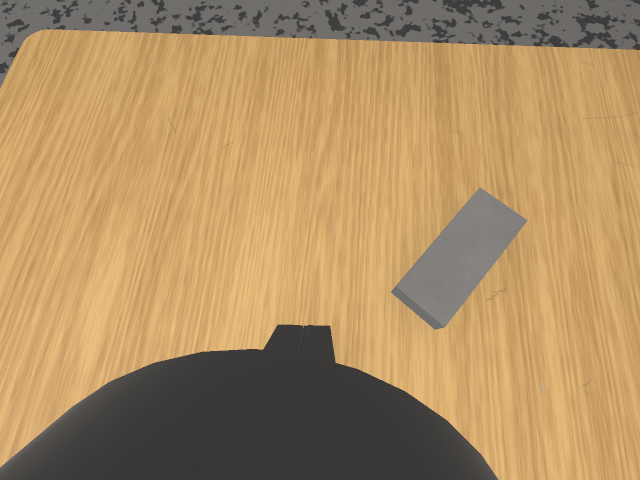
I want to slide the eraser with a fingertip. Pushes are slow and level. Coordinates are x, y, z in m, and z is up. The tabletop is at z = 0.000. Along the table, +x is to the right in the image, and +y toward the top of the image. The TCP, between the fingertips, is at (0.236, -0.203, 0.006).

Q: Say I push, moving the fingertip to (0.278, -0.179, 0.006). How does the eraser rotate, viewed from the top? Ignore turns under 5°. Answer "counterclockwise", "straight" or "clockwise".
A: straight

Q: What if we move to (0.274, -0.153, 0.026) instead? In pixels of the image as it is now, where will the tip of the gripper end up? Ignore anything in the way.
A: (410, 204)

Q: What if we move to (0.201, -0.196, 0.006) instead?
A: (210, 333)

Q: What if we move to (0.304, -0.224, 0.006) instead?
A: (503, 418)

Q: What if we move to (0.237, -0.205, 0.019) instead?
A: (305, 358)
